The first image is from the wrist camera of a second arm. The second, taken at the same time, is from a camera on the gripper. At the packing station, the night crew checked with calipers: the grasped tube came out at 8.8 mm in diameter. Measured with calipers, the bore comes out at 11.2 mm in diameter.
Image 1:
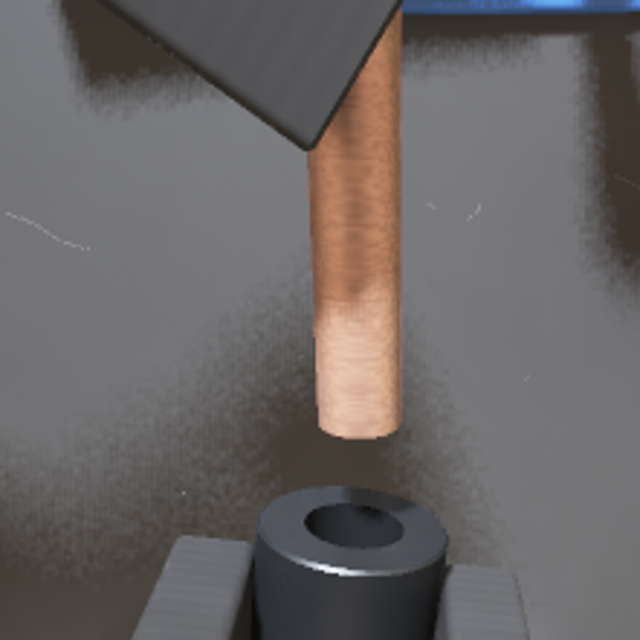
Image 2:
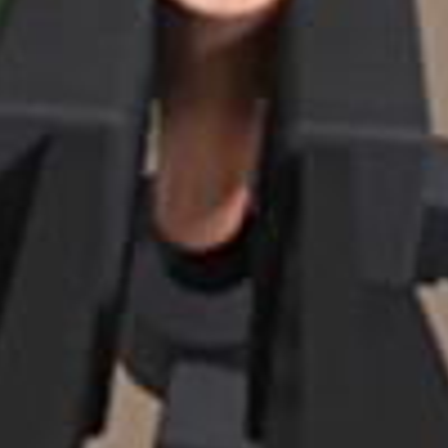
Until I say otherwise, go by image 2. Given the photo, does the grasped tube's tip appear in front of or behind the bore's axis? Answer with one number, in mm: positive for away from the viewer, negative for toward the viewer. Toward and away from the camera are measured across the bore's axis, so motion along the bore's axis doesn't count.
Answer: 0
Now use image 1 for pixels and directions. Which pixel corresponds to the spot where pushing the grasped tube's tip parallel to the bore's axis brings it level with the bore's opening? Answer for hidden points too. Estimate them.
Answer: (349, 518)
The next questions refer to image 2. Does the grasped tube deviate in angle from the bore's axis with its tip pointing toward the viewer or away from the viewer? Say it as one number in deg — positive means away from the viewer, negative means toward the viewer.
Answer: 6.6
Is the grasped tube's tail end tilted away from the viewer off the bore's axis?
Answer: no
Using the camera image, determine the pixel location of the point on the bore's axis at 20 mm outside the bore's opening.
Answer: (219, 166)
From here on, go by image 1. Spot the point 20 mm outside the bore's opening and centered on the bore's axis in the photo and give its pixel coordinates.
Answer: (373, 351)
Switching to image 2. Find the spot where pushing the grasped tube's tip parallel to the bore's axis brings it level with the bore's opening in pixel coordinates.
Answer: (195, 247)
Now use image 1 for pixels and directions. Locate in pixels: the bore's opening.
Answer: (354, 525)
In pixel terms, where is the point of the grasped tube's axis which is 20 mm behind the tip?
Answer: (355, 229)
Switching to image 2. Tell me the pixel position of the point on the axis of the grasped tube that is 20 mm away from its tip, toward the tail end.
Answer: (205, 139)
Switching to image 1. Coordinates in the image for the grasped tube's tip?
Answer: (359, 422)
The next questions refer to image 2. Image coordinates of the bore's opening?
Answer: (211, 244)
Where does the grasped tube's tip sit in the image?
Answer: (198, 204)
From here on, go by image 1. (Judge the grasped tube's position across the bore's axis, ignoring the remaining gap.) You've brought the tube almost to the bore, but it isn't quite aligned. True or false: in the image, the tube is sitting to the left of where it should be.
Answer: True
